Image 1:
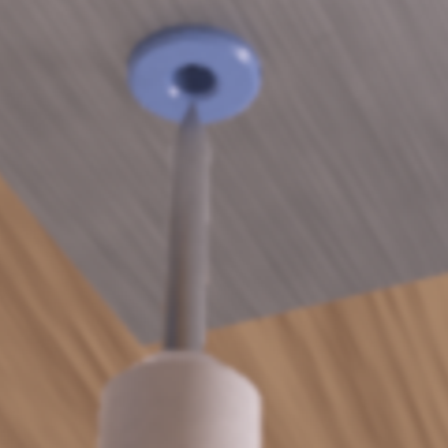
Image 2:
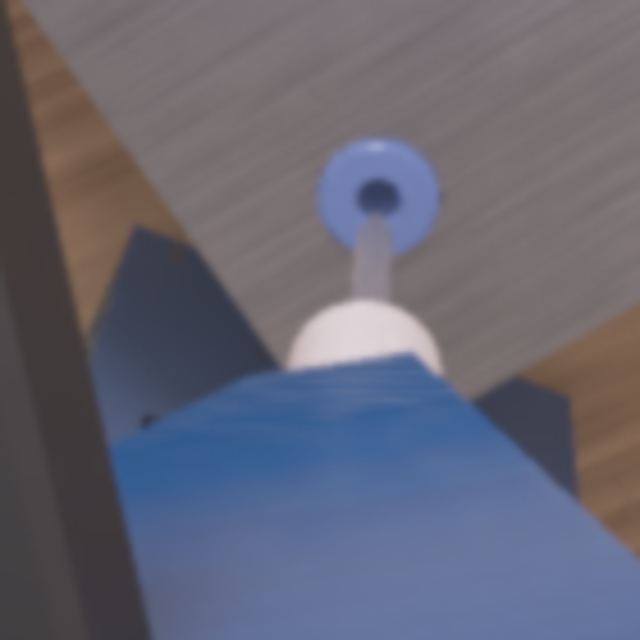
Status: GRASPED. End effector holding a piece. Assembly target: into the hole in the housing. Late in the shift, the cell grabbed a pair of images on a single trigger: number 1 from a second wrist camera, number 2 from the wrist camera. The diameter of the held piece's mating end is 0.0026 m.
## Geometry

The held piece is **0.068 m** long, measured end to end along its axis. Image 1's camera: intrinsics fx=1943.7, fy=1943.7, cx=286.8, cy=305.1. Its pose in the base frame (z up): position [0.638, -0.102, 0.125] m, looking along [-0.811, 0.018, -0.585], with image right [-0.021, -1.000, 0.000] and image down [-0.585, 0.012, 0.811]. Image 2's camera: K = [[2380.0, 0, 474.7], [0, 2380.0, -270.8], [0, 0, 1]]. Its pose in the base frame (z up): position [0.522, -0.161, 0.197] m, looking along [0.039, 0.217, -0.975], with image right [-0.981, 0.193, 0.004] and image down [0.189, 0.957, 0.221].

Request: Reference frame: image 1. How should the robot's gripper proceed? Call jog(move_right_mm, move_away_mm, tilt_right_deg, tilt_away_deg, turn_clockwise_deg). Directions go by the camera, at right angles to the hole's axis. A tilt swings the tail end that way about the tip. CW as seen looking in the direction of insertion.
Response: jog(0.0, 0.0, 0, 0, 0)
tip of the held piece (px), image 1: (192, 103)
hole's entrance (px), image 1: (193, 83)
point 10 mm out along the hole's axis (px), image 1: (188, 201)
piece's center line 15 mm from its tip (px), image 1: (185, 289)
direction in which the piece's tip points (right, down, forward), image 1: [0.00, -0.81, 0.58]
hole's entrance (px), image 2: (378, 202)
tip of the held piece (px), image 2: (376, 213)
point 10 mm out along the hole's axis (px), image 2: (372, 263)
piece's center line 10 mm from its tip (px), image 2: (371, 275)
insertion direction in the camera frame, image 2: [0.00, -0.22, 0.98]
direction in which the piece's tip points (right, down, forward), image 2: [-0.01, -0.22, 0.98]
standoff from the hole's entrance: 2 mm
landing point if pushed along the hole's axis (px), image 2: (377, 202)
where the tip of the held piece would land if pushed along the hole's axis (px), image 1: (193, 82)
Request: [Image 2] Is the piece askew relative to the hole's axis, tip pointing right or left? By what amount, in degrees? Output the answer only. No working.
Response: 0 degrees
